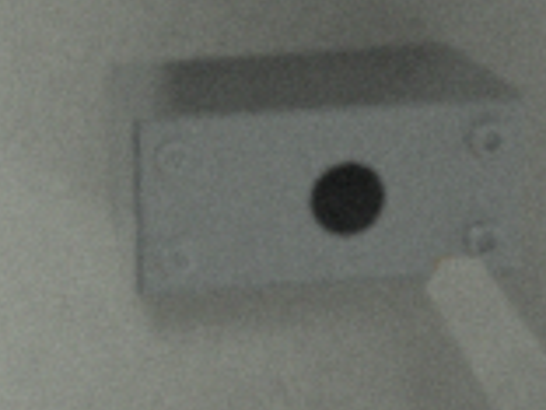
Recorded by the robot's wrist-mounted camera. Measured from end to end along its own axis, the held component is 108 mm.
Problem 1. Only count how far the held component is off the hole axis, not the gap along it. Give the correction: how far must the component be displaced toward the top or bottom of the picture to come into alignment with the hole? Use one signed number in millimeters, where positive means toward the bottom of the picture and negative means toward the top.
+5.8 mm
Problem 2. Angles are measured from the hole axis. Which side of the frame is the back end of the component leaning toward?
Left
